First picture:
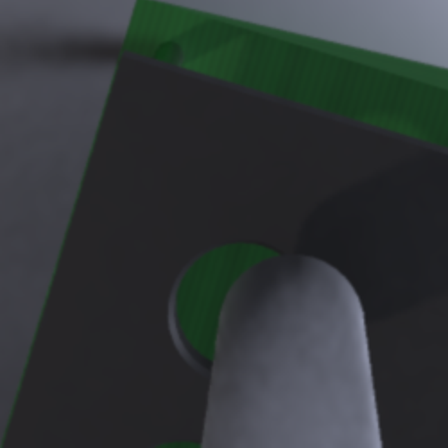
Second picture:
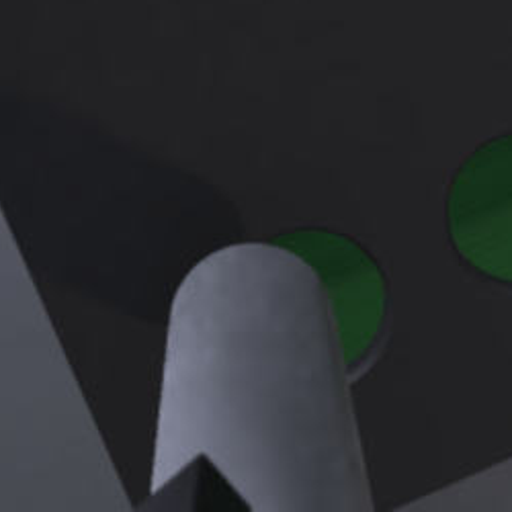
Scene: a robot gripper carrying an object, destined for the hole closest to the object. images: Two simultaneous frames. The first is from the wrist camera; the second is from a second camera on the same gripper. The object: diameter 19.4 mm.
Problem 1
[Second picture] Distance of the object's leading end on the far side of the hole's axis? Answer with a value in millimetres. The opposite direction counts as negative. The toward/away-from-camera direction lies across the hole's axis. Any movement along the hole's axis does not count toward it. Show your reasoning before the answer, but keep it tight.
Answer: The second picture: leading end at (252, 326), hole at (309, 310)
The first picture: leading end at (291, 326), hole at (241, 313)
Let g be the gap along the axis, d the offset away from the second picture's camera, and s the offset to the right in the second picture
s ≈ -7.1 mm
In the second picture it looks 0.8 mm out along the axis: 0.35 g + 0.94 d + 0.05 s = 0.8
In the first picture it looks 1.1 mm out along the axis: 0.38 g - 0.45 d + 0.81 s = 1.1
Solving: g = 13.5 mm, d = -3.8 mm
Final answer: -3.8
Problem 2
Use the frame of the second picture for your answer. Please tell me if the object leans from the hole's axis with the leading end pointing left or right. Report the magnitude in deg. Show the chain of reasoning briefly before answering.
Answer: Leading end at (252, 326)
30 mm back along its center line: (257, 443)
If it were straight, that would be at (257, 443)
The difference has a component of 0.0 px right
At about 10.36 px/mm, that's 0.0 / 10.36 = 0.0 mm
Its rear end leans asin(0.0 / 30) = 0° that way
Final answer: 0°
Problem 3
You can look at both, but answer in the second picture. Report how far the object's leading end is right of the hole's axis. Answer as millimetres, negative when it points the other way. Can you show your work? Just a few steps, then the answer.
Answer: Leading end at (252, 326), hole at (309, 310)
Gap along the axis ≈ 13.6 mm
Pushed straight in, it lands at (250, 285)
Its miss has a component of 56.1 px left
Scale that way ≈ 7.89 px/mm
Offset = 56.1 / 7.89 = 7.1 mm
Final answer: -7.1
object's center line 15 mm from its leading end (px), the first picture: (291, 377)
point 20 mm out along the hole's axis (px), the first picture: (235, 375)
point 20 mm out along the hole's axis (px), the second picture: (319, 375)
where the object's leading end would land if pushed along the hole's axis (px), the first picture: (291, 287)
